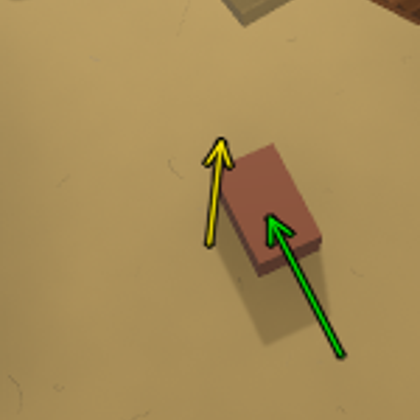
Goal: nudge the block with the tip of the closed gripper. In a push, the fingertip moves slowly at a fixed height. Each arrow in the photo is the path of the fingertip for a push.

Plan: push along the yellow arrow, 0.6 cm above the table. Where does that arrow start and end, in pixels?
From (209, 244) to (221, 142)

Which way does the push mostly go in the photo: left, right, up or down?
up

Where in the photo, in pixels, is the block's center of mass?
(266, 210)

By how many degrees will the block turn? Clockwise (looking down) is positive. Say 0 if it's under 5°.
26
